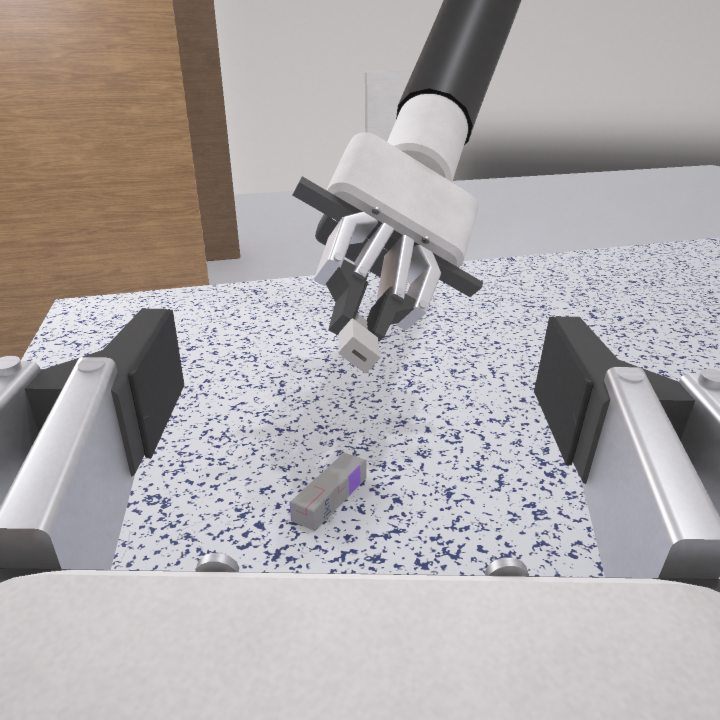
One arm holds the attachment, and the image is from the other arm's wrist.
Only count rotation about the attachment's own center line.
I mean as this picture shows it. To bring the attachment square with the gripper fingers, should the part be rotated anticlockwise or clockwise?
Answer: anticlockwise
